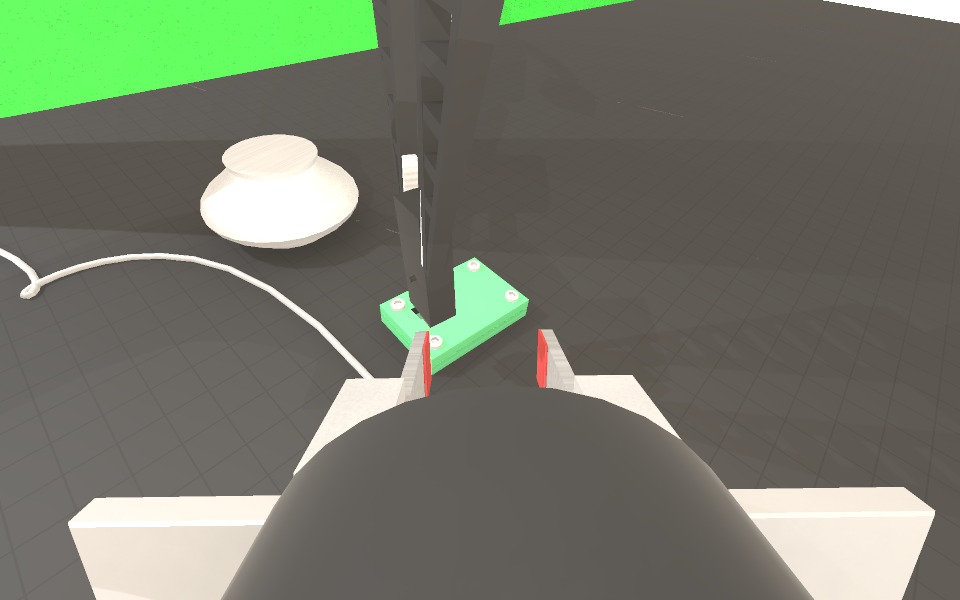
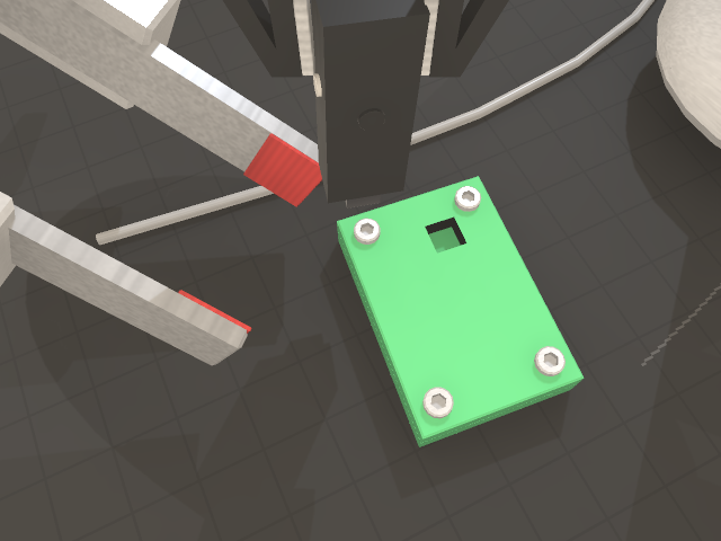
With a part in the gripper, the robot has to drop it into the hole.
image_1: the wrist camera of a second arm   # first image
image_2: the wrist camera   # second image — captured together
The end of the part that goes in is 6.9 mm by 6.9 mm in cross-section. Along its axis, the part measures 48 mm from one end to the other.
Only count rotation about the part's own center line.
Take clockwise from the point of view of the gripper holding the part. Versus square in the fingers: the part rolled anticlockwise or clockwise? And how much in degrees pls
anticlockwise, 13°
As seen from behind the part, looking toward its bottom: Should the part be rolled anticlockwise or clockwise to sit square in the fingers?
clockwise
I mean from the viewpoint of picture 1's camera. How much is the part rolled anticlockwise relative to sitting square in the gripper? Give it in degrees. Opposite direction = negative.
13
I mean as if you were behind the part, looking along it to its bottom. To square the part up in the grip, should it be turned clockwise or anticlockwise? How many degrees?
clockwise, 13°
